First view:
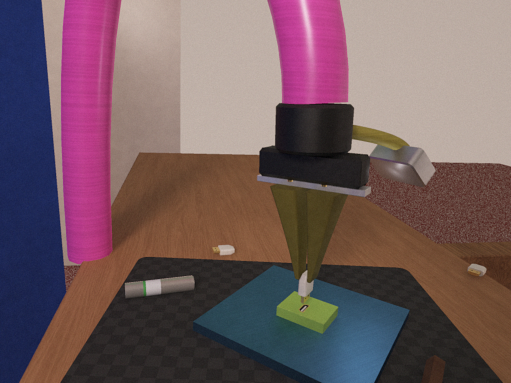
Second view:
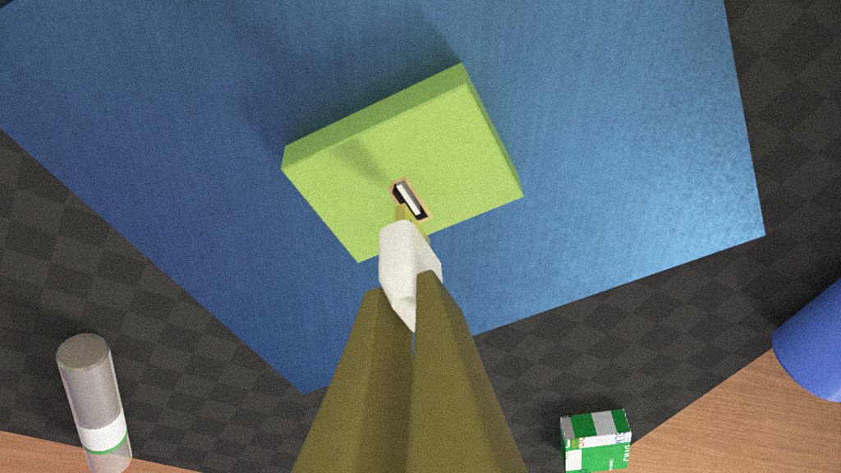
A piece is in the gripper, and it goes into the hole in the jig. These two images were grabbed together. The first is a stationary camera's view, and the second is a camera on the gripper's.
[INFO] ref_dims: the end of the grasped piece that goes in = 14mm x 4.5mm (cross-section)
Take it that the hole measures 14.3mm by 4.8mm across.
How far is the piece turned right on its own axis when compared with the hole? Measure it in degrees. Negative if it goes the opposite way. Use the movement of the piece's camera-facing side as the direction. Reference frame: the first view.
0
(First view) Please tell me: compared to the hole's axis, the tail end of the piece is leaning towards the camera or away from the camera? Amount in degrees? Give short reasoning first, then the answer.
If it were straight, the piece would be seen about 60° from end-on
It's seen about 60° from end-on
Its tail end leans 60 - 60 = 0°
Answer: 0°
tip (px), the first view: (304, 300)
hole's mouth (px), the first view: (303, 307)
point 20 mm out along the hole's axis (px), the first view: (305, 290)
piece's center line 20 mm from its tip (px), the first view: (306, 282)
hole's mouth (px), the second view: (408, 202)
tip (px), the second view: (409, 224)
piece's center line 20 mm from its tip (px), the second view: (412, 281)
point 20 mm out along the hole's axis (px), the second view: (411, 254)
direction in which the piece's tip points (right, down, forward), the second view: [-0.04, -0.68, 0.74]
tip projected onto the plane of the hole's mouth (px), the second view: (408, 201)
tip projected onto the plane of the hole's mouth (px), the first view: (303, 307)
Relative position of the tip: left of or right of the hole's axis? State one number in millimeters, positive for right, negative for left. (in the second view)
0.0
